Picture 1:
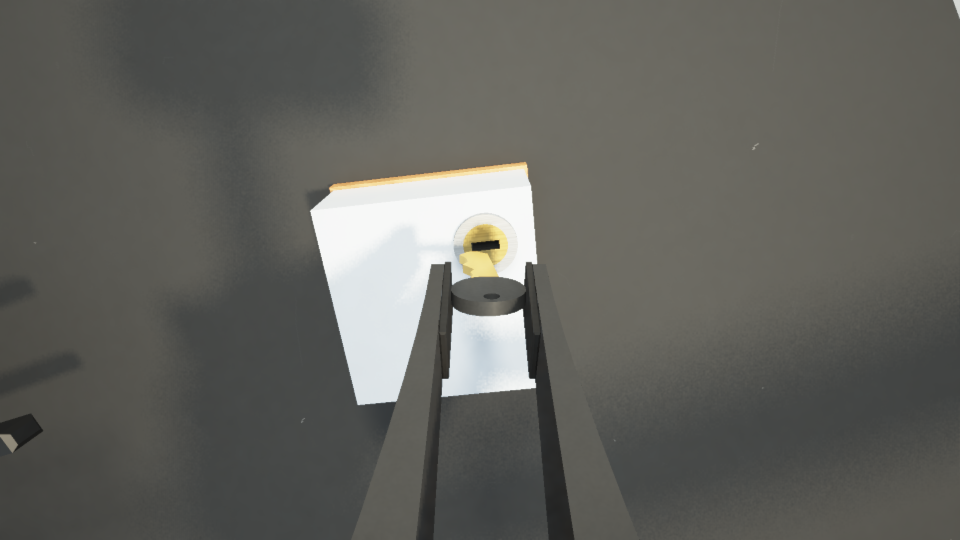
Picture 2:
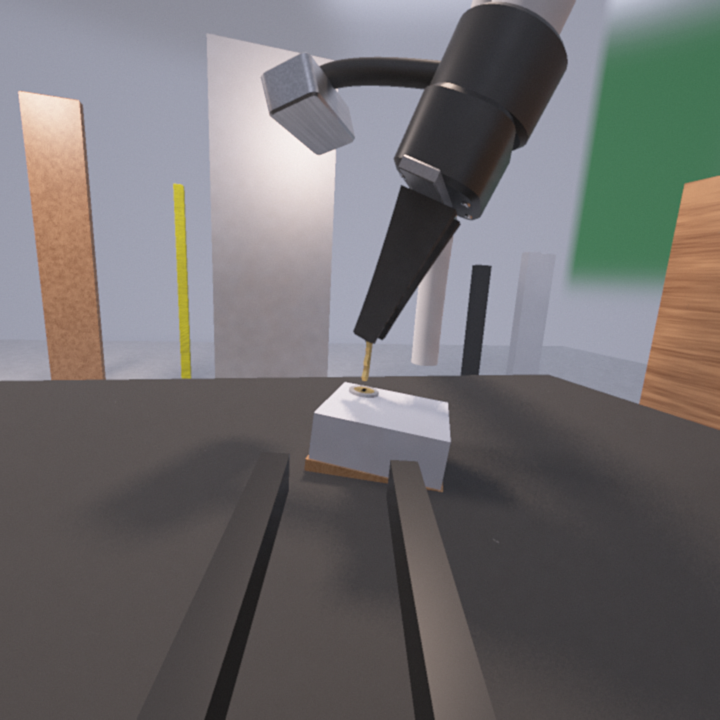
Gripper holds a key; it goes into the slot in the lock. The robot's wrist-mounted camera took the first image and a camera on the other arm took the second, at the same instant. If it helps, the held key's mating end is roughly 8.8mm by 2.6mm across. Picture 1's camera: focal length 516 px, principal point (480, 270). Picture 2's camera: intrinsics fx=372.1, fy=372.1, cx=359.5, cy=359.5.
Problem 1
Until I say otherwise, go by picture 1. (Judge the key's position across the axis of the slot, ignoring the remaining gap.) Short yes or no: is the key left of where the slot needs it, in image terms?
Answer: Yes

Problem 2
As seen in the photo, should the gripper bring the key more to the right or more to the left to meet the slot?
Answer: It should bring it more to the right.

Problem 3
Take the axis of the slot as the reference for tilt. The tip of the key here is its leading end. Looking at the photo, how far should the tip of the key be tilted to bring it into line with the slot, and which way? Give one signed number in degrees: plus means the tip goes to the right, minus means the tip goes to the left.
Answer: 7°

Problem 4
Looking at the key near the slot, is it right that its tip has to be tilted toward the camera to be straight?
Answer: Yes

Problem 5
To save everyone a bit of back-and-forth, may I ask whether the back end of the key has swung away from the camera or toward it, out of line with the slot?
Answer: Toward

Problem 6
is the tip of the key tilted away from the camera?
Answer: yes

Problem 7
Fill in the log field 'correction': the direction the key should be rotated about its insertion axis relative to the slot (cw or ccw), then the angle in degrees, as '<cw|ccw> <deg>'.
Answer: ccw 7
